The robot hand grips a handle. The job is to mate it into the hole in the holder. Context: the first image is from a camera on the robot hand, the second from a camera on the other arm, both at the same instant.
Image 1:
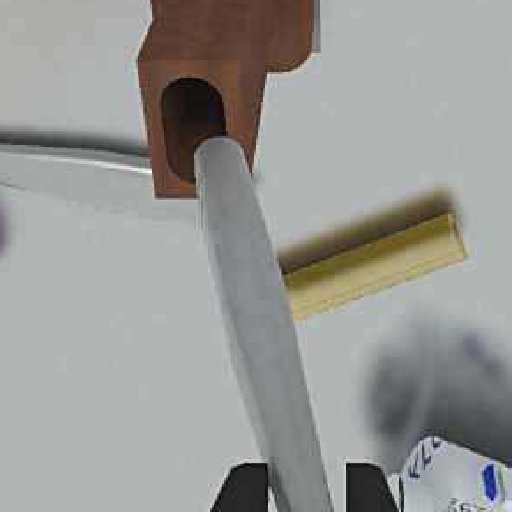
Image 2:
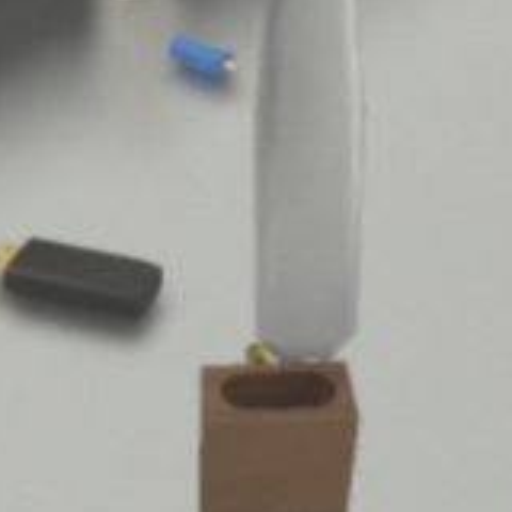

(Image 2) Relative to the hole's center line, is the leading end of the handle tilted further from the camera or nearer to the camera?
Nearer

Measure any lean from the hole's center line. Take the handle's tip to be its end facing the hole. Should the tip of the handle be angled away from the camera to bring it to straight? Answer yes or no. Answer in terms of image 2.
yes

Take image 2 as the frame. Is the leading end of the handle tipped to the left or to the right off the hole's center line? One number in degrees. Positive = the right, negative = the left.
4

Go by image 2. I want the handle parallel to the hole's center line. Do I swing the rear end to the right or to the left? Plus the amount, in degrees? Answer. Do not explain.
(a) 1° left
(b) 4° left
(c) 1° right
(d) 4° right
d

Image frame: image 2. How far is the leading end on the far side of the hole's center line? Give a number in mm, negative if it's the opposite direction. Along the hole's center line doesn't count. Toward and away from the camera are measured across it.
4.2

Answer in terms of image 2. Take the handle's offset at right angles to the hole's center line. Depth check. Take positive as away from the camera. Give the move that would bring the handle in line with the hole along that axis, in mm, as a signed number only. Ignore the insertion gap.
-4.2

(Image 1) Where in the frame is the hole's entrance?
(195,132)

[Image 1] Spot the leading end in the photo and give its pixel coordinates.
(218,172)

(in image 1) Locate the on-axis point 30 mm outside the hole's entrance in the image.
(165,249)

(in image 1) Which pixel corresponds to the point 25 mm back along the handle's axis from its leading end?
(242,266)

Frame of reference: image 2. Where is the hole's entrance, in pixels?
(278,390)

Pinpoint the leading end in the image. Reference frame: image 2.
(305,355)

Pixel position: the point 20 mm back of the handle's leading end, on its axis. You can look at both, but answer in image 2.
(307,234)

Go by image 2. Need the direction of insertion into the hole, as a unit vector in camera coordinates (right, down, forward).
[0.07, 0.74, 0.67]

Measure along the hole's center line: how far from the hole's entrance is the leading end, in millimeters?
4.2 mm

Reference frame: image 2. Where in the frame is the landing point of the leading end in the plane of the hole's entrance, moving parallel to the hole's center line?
(303,375)

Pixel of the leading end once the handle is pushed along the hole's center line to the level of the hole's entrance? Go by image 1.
(220,158)
